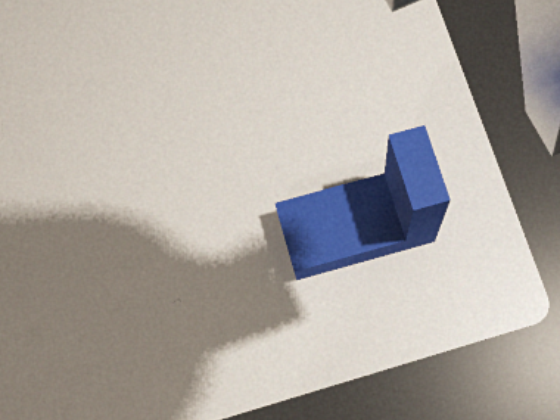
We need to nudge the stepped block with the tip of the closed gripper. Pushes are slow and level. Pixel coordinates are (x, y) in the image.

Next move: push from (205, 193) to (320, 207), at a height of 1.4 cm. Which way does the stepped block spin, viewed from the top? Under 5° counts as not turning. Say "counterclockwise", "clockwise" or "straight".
straight

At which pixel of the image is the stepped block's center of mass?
(376, 210)

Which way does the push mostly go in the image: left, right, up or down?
right
